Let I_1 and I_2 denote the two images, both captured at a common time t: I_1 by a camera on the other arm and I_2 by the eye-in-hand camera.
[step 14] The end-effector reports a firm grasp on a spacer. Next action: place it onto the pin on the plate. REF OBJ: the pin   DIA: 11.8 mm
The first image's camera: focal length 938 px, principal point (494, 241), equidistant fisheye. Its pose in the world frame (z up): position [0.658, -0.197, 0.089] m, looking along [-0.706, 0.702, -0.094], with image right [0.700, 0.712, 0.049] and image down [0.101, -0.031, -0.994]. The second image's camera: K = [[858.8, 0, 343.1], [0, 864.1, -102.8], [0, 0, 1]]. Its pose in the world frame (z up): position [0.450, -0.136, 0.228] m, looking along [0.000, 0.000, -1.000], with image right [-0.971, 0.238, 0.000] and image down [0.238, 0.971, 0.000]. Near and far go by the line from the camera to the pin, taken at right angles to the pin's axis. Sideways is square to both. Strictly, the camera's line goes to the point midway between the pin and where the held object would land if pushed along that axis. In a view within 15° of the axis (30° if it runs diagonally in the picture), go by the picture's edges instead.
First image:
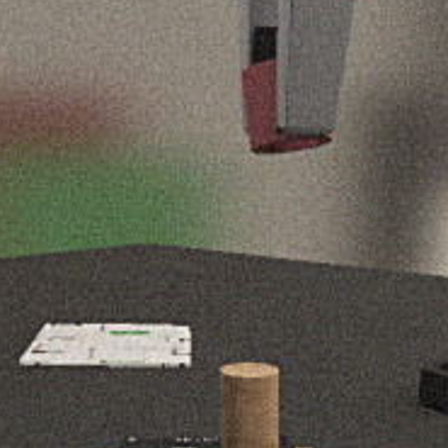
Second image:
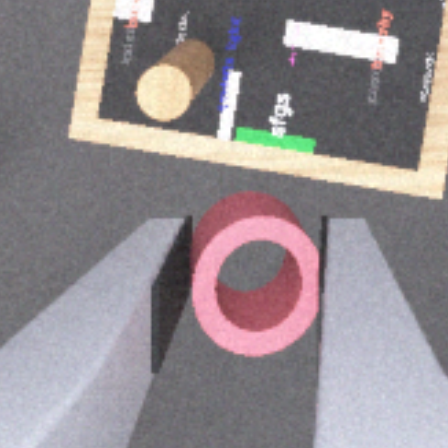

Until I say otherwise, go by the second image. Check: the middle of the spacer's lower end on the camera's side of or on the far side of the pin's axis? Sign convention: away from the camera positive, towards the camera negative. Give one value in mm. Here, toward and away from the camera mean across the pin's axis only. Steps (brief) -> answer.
The second image: leading end at (247, 250), pin at (163, 92)
The first image: leading end at (292, 146), pin at (249, 369)
Let g be the gap along the axis, d the offset away from the second image's camera, and s the offset to the right in the second image
s ≈ 27.6 mm
In the second image it looks 9.1 mm out along the axis: 0.29 g + 0.93 d - 0.23 s = 9.1
In the first image it looks 49.6 mm out along the axis: 0.97 g - 0.05 d + 0.23 s = 49.6
Solving: g = 44.7 mm, d = 2.7 mm
So: 2.7

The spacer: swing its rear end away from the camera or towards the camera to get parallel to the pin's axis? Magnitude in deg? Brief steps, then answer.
Leading end at (247, 250)
10 mm back along its center line: (253, 268)
If it were straight, that would be at (240, 277)
The difference has a component of 13.7 px towards the camera
At about 6.63 px/mm, that's 13.7 / 6.63 = 2.1 mm
Its rear end leans asin(2.1 / 10) = 12° that way, so its leading end points away from the camera
So: Away, 12°
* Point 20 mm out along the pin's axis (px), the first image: (250, 270)
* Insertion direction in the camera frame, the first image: [-0.05, 0.99, 0.09]
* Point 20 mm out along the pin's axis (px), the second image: (142, 116)
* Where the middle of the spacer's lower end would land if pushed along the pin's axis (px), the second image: (270, 165)
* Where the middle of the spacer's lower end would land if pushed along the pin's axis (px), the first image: (286, 343)

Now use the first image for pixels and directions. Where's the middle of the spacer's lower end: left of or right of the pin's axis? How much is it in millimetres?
Right, 8.0 mm

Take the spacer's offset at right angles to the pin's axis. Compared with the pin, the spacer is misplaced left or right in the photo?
Right
